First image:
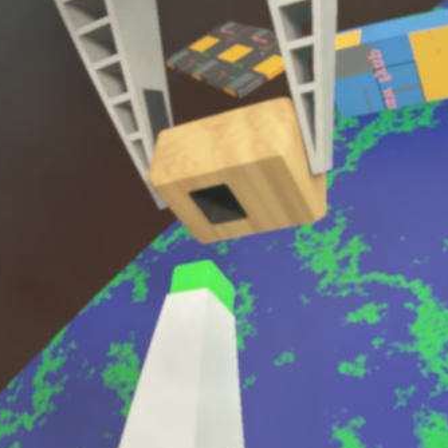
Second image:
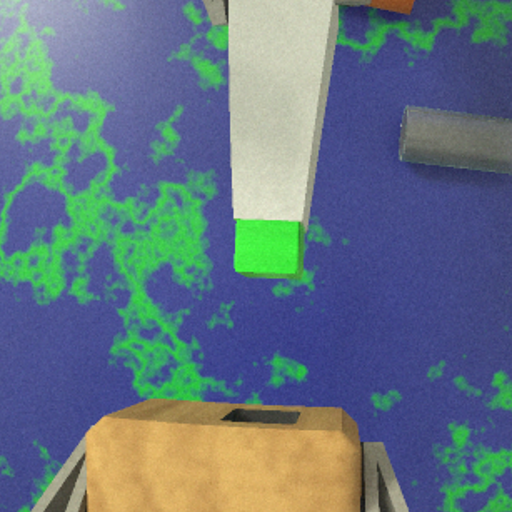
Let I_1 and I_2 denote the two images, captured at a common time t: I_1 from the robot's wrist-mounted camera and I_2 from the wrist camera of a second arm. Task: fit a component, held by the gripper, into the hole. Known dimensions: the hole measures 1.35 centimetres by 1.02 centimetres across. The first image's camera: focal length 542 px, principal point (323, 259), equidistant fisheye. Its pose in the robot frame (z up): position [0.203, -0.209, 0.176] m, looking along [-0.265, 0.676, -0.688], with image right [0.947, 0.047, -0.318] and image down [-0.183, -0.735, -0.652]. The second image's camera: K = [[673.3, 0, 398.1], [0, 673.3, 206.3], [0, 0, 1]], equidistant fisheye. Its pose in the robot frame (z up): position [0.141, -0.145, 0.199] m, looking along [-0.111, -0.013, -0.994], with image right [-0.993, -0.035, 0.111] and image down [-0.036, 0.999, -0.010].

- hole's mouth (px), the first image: (218, 205)
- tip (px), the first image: (205, 277)
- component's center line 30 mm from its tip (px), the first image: (189, 412)
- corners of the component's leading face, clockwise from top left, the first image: (175, 266), (210, 260), (233, 287), (200, 292)
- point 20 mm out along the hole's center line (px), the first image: (208, 277)
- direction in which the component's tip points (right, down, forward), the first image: [0.00, -0.83, 0.56]
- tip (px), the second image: (270, 275)
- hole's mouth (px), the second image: (262, 416)
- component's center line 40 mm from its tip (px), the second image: (286, 16)
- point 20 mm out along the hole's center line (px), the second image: (266, 276)
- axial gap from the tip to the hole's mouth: 20 mm
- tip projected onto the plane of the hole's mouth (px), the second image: (266, 416)
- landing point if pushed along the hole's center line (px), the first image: (215, 204)
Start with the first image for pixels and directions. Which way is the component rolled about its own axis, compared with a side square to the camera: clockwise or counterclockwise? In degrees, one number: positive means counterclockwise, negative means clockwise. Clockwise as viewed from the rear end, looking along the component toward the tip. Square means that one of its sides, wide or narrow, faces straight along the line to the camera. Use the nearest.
+31
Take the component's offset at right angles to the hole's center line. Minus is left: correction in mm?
1 mm
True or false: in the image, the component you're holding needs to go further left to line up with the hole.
False
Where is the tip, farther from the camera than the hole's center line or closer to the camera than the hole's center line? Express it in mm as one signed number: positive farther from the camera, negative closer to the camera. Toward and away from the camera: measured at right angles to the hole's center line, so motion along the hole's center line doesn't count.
0
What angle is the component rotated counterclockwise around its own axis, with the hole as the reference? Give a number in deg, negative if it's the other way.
0
